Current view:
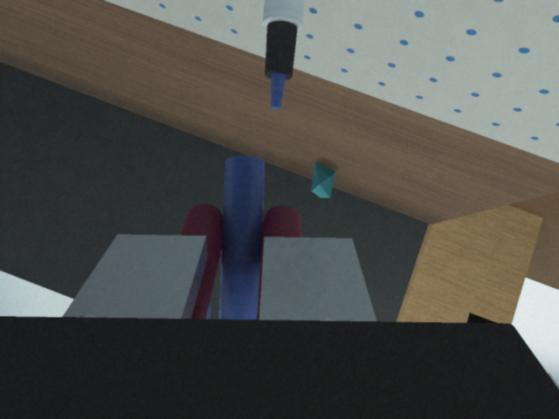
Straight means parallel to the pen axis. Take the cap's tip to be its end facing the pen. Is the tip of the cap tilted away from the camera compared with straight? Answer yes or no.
yes
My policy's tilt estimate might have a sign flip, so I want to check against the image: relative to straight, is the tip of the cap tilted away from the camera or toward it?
The tip is tilted away from the camera.
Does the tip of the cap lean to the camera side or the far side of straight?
It leans to the far side, by 8°.
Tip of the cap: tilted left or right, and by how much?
Left by 3°
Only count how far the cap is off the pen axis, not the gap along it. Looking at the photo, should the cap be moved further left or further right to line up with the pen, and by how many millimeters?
Further right, 8.1 mm
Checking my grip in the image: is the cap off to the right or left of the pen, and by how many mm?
Left, 8.1 mm
